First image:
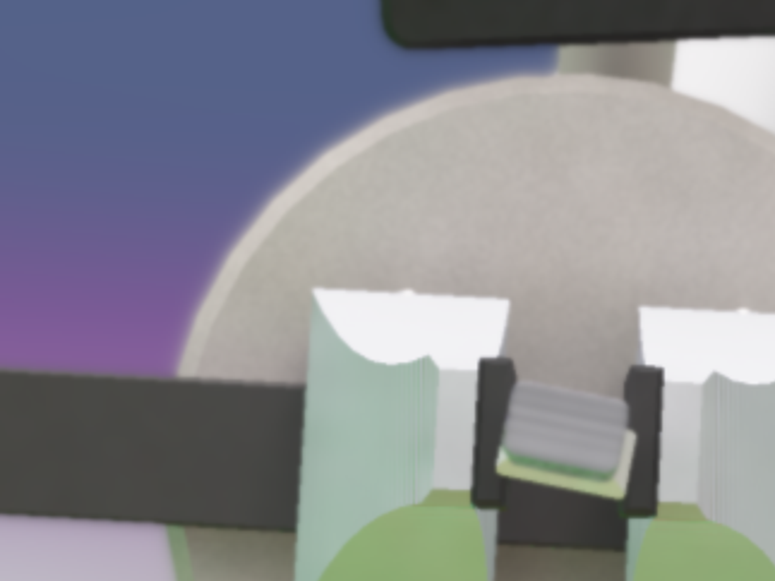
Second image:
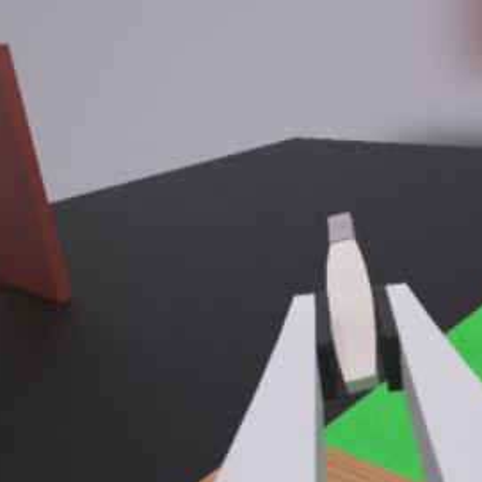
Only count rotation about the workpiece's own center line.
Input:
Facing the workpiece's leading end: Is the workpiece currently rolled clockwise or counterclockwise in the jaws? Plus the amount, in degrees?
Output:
clockwise, 8°

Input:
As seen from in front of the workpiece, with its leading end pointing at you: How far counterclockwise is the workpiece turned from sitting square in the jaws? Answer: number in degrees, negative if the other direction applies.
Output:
-8

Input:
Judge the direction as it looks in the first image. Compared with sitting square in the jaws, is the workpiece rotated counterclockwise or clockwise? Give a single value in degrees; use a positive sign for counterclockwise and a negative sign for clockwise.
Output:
-8

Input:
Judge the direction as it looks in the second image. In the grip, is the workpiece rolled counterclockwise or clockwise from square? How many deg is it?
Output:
counterclockwise, 8°
